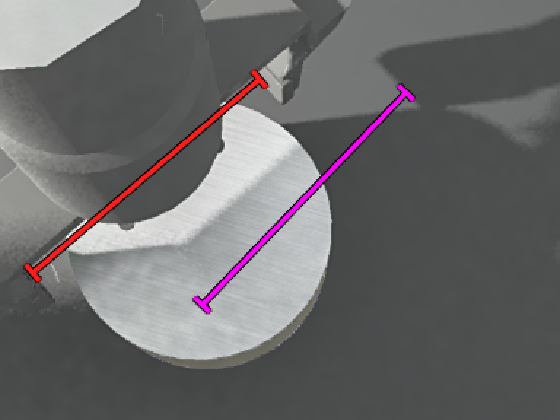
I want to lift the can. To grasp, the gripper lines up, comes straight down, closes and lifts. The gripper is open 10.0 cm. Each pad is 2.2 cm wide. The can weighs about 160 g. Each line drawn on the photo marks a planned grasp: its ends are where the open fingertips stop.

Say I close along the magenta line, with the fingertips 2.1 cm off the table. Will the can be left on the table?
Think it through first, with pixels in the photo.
Open fingertips: (202, 304) and (406, 92)
Way in: a finger hits the can at (170, 274).
Answer: Yes
